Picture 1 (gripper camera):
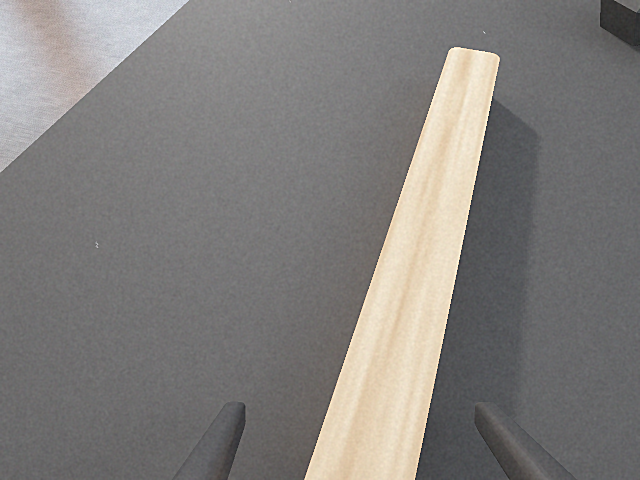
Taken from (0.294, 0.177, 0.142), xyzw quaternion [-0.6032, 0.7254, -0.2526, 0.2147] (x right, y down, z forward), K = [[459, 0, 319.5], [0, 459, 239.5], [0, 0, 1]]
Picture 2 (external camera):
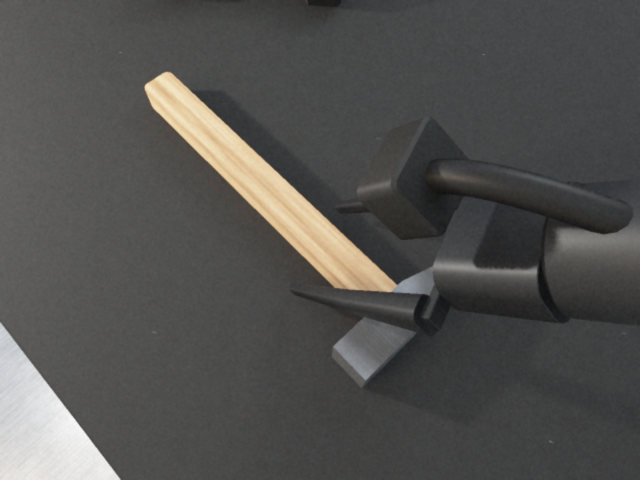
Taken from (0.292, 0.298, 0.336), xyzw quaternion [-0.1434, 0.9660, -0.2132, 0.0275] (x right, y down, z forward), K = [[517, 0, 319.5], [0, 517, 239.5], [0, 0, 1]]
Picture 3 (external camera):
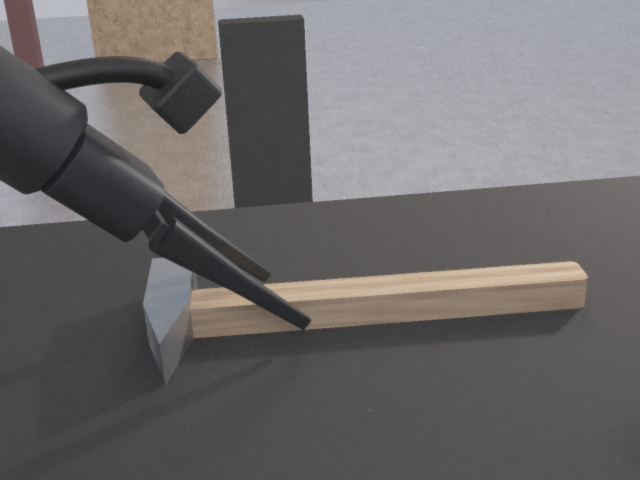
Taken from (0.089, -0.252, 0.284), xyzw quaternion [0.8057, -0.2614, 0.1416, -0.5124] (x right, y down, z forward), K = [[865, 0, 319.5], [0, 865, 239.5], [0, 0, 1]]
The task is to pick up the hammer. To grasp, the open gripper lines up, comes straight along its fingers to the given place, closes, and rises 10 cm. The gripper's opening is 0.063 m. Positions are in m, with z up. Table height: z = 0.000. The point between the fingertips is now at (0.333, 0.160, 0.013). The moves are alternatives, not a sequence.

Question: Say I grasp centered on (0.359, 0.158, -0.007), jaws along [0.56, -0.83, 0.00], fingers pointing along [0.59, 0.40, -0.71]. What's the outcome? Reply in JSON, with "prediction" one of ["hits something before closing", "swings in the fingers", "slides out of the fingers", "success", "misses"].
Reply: {"prediction": "hits something before closing"}

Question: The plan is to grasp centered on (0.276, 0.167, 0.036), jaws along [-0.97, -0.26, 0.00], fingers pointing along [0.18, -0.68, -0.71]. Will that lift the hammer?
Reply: No.
